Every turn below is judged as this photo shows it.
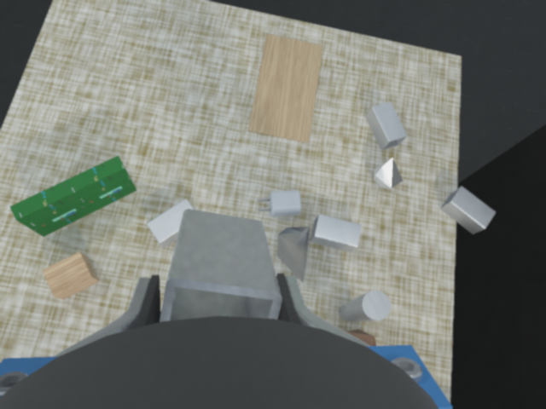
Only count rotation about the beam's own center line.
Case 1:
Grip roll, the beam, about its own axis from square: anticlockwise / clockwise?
Clockwise
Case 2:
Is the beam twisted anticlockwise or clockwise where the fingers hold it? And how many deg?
10° clockwise
